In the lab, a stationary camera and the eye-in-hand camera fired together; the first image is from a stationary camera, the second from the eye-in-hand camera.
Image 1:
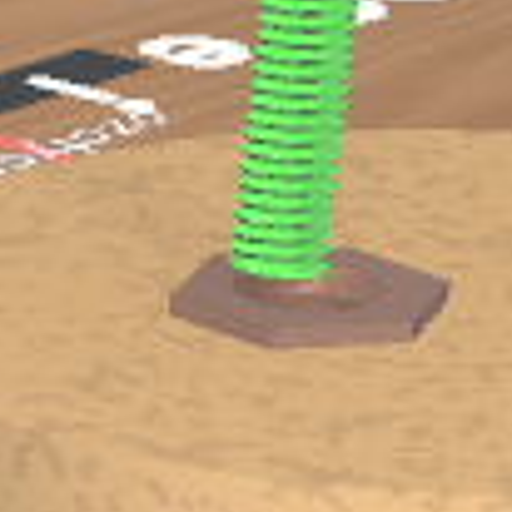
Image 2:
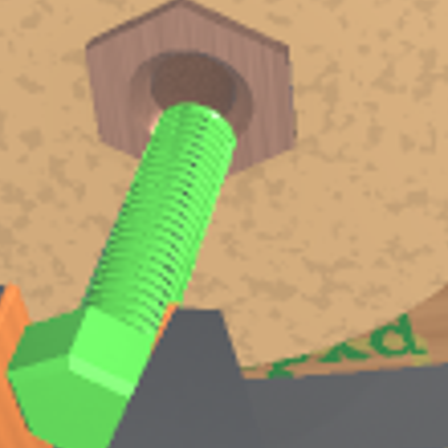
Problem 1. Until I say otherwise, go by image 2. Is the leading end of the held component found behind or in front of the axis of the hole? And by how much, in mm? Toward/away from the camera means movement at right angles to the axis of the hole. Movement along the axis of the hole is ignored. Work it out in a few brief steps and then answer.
Image 2: leading end at (197, 133), hole at (190, 101)
Image 1: leading end at (276, 269), hole at (310, 287)
Let g be the gap along the axis, d the offset away from image 2's camera, and s the offset to the right in image 2
s ≈ 1.2 mm
In image 2 it looks 2.9 mm out along the axis: 0.63 g + 0.78 d - 0.01 s = 2.9
In image 1 it looks 1.3 mm out along the axis: 0.95 g + 0.26 d - 0.16 s = 1.3
Solving: g = 0.7 mm, d = 3.2 mm
Final answer: 3.2 mm behind
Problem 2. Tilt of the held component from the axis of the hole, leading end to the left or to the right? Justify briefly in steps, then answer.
Leading end at (197, 133)
30 mm back along its center line: (110, 359)
If it were straight, that would be at (160, 361)
The difference has a component of 50.1 px to the left
At about 12.56 px/mm, that's 50.1 / 12.56 = 4.0 mm
Its rear end leans asin(4.0 / 30) = 8° that way, so its leading end points to the right
Final answer: Right
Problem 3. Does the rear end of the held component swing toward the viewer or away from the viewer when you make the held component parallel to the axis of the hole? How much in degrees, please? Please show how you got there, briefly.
If it were straight, the held component would be seen about 40° from end-on
It's seen about 43° from end-on
Its rear end leans 43 - 40 = 3° away from the viewer, so its leading end points toward the viewer
Final answer: 3° toward
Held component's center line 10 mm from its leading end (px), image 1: (292, 143)
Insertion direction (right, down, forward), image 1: [-0.01, 0.93, 0.38]
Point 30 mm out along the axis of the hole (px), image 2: (151, 326)
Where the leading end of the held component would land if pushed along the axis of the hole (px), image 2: (198, 128)
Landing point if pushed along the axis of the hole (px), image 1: (276, 277)
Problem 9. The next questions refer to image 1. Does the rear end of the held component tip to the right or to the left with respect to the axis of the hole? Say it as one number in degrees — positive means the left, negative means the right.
-5
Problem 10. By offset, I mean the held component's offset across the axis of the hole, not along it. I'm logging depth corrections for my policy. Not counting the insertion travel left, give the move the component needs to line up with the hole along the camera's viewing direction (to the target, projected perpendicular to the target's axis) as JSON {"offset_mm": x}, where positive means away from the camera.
{"offset_mm": -2.2}
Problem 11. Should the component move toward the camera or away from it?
toward
